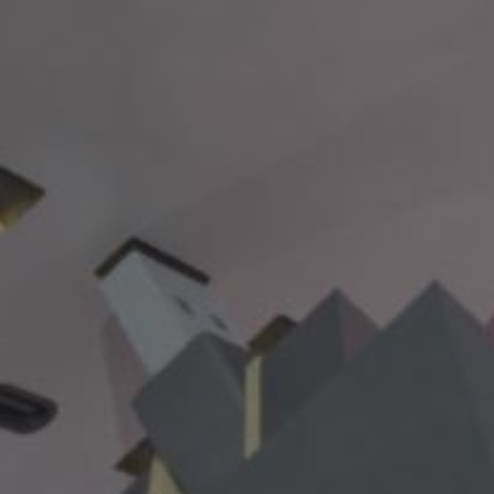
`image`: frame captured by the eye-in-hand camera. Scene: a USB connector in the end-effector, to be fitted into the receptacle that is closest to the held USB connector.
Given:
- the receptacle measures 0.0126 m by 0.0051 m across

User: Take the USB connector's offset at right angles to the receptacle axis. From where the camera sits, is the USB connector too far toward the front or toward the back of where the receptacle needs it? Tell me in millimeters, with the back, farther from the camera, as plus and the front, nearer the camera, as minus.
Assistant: -1 mm
